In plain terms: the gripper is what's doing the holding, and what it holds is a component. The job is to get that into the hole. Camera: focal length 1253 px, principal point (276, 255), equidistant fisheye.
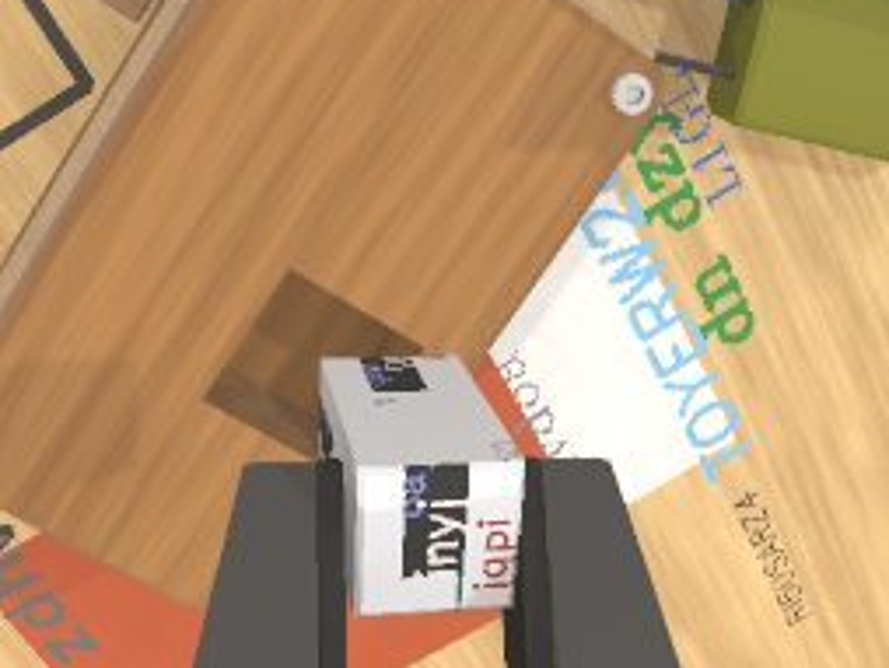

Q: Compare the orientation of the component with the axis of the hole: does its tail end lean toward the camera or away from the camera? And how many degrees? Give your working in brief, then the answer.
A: If it were straight, the component would be seen about 27° from end-on
It's seen about 24° from end-on
Its tail end leans 27 - 24 = 3° toward the camera, so its tip points away from the camera
Answer: Toward, 3 degrees

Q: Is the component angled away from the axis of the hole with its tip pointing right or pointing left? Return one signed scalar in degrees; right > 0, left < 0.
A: -1

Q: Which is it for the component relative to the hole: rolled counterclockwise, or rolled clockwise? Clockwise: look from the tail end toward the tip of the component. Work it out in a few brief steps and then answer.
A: Across its tip, its midline runs from (324, 421) to (447, 417)
Matched to the hole, that would run from (335, 389) to (436, 447)
So it's rolled about 32° counterclockwise
Answer: Counterclockwise

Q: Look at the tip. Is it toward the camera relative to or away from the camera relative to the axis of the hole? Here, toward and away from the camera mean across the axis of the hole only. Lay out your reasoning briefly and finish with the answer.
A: Tip at (386, 419), hole at (313, 374)
Gap along the axis ≈ 33.6 mm
Pushed straight in, it lands at (349, 312)
Its miss has a component of 49.2 px toward the camera
Scale that way ≈ 6.8 px/mm
Offset = 49.2 / 6.8 = 7.2 mm
Answer: Toward

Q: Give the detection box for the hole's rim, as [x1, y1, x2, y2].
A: [201, 268, 425, 473]

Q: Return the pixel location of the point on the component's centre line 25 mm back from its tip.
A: (429, 519)

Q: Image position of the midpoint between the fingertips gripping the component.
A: (422, 474)

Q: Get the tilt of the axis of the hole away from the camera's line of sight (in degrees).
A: 24 degrees

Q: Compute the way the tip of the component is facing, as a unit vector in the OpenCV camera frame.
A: [-0.08, -0.25, 0.97]

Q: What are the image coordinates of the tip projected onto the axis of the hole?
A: (341, 492)

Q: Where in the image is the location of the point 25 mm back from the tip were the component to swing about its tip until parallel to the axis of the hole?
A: (426, 534)
